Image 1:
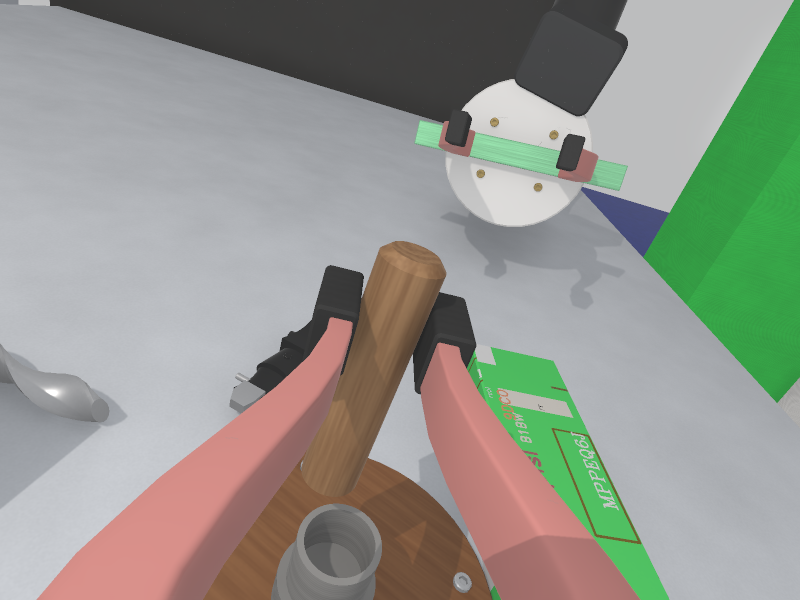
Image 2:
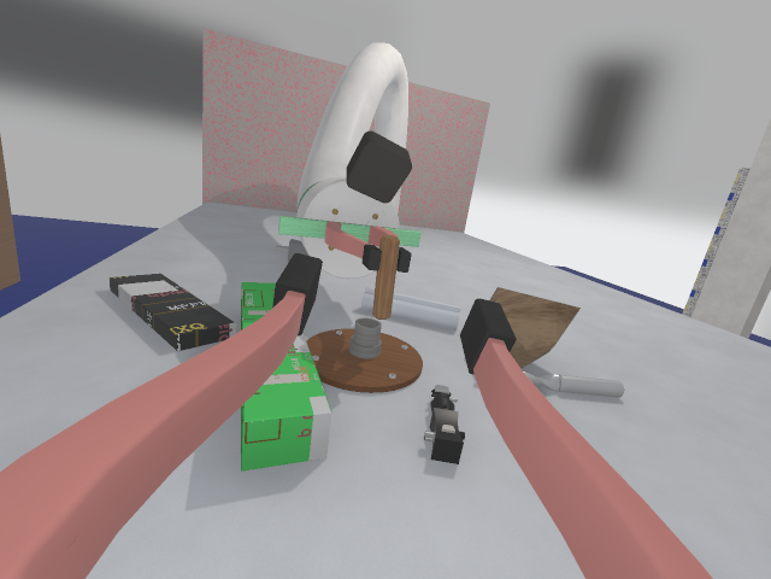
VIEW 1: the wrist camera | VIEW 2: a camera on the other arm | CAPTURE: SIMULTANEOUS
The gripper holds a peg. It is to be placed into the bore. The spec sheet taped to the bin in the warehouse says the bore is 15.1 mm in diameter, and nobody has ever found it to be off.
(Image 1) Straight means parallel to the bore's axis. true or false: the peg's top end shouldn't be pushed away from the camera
true

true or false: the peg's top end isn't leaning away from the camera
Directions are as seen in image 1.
false

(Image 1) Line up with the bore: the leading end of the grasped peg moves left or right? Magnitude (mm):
6.7 mm right

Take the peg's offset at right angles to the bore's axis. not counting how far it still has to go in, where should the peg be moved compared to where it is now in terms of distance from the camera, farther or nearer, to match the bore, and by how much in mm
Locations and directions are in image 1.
nearer, 7.4 mm

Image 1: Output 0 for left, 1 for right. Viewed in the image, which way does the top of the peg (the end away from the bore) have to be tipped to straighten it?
0
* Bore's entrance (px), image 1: [340, 541]
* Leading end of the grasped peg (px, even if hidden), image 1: [327, 478]
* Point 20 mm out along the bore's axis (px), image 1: [363, 478]
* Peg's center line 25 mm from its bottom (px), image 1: [363, 386]
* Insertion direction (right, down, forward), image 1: [-0.27, 0.83, 0.48]
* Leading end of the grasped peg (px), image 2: [381, 316]
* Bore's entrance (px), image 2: [368, 322]
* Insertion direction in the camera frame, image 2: [-0.15, 0.95, 0.28]
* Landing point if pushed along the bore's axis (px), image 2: [379, 327]
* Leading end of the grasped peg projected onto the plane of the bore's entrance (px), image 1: [320, 502]

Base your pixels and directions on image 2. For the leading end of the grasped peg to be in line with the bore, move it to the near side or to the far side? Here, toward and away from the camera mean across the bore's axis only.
Far side

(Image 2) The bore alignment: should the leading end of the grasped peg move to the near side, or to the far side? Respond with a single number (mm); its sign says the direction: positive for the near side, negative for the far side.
-6.1

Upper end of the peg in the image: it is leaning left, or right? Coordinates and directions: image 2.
left

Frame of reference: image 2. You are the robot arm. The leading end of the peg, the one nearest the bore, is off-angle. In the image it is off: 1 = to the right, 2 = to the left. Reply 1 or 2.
1
